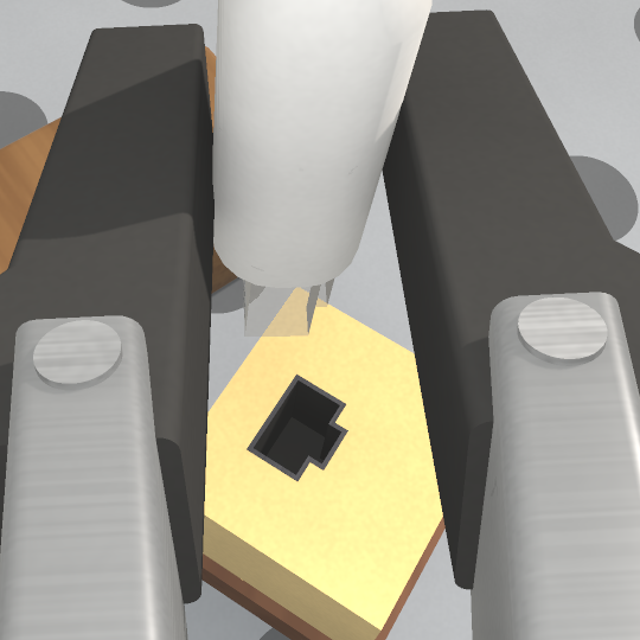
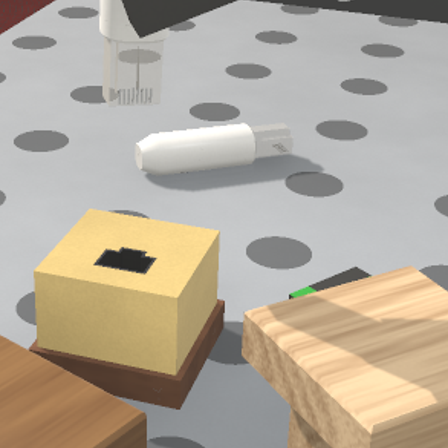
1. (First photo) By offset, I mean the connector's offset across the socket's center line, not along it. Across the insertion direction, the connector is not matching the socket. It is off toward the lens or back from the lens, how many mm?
Toward the lens, 1 mm.

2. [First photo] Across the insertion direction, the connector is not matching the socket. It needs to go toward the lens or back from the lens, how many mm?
Back from the lens, 1 mm.

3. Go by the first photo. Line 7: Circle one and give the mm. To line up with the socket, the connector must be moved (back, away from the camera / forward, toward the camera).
Back, away from the camera, 1 mm

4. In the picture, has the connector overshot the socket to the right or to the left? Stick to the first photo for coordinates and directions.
It has overshot to the left.

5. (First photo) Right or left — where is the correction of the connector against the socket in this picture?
Right

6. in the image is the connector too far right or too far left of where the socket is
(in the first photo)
too far left

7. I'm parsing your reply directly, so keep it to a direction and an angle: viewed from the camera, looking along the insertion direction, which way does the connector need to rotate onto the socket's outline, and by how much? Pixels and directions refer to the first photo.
clockwise 35°

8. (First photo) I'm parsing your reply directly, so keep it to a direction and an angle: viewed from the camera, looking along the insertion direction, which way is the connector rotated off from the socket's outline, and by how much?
counterclockwise 35°

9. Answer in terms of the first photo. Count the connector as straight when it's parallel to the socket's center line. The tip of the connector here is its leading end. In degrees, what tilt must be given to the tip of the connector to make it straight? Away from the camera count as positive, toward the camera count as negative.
-2°

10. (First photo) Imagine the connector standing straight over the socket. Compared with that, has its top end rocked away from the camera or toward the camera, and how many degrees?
Toward the camera, 2 degrees.
